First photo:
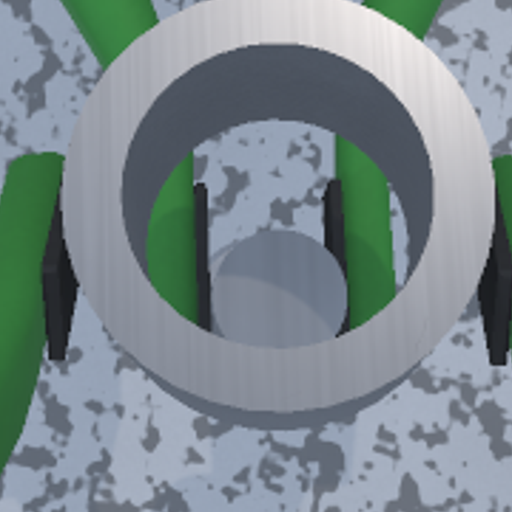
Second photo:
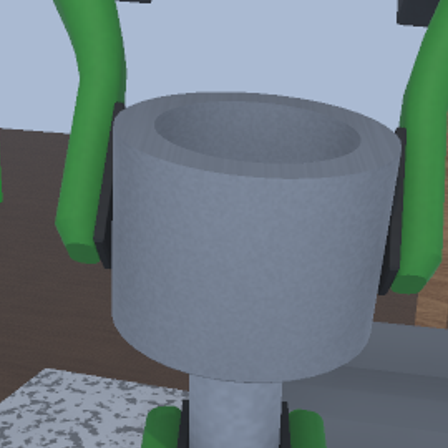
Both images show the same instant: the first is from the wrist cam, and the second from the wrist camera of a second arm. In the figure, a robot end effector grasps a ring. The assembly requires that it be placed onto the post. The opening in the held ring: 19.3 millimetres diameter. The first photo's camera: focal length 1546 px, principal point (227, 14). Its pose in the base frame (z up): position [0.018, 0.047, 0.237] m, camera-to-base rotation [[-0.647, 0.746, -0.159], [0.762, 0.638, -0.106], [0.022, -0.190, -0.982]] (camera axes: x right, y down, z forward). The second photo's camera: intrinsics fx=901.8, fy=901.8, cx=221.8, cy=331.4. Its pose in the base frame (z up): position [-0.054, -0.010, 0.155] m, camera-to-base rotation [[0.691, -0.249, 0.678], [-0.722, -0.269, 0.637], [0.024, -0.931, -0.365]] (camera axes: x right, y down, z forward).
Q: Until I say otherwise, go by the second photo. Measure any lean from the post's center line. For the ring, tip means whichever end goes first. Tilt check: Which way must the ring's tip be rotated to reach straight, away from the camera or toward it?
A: The tip must be rotated 6.1° toward the camera.

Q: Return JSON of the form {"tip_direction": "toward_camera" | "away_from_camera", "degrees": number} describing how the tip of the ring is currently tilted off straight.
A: {"tip_direction": "away_from_camera", "degrees": 6.1}

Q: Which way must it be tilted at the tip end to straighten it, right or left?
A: right

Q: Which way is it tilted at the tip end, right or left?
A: left

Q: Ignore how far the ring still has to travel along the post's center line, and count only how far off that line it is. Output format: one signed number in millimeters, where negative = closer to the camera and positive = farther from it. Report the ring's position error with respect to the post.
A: -4

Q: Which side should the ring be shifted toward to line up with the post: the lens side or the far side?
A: the far side

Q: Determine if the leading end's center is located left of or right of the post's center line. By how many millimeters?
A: 0 mm
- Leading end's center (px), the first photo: (277, 245)
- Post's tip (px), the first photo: (279, 296)
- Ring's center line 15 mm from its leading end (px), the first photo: (277, 205)
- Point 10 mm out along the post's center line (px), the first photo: (288, 291)
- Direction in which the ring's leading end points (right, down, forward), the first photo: [0.03, 0.32, 0.95]
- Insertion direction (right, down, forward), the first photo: [-0.03, 0.22, 0.98]
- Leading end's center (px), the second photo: (241, 315)
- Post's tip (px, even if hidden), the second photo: (236, 349)
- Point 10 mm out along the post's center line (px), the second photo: (239, 262)
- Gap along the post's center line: 5 mm
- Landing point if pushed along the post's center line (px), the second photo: (239, 362)
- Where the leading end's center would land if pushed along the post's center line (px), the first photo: (273, 250)

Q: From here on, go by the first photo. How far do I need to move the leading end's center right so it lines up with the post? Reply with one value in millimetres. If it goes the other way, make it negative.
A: 0

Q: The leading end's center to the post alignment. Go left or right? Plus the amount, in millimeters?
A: 0 mm
